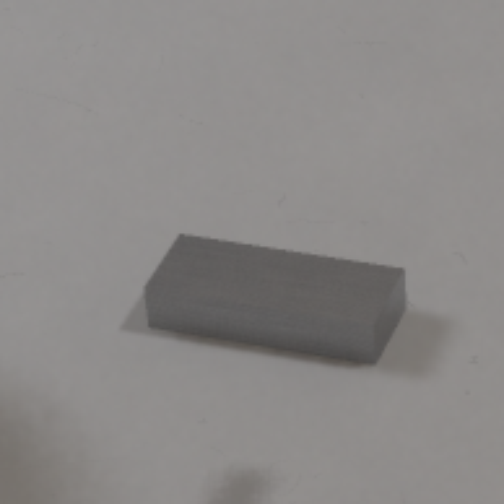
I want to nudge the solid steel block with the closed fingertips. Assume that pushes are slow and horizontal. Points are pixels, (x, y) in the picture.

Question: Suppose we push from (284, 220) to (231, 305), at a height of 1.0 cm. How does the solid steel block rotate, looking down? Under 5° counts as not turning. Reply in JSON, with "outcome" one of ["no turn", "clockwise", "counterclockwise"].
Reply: {"outcome": "counterclockwise"}
